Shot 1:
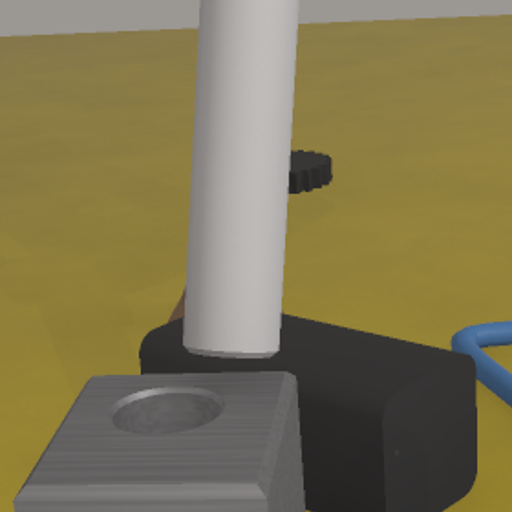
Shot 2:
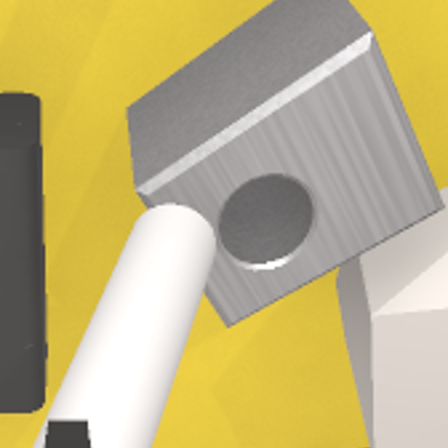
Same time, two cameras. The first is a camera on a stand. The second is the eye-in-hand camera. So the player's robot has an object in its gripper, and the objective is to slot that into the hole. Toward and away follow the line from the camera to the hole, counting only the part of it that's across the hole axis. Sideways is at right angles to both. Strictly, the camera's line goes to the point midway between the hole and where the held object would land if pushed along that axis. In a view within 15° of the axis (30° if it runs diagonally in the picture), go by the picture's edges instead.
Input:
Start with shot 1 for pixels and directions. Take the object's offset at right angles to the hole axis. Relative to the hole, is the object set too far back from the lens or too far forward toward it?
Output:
Too far back from the lens, 14 mm.

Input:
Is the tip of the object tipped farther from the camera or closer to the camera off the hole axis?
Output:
closer

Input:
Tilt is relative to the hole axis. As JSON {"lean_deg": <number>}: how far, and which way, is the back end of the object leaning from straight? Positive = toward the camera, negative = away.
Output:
{"lean_deg": -15}

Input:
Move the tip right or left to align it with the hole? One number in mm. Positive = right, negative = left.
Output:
-12

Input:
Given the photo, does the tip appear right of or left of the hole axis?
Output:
right
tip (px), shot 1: (230, 353)
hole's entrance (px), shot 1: (166, 409)
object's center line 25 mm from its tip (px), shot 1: (238, 211)
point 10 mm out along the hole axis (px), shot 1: (160, 353)
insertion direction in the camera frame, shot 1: [0.08, 0.93, 0.36]
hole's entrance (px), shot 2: (266, 223)
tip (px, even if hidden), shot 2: (174, 241)
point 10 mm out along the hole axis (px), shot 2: (274, 248)
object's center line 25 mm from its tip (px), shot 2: (144, 317)
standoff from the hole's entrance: 4 mm
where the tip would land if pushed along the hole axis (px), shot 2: (172, 232)
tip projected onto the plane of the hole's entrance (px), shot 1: (232, 372)
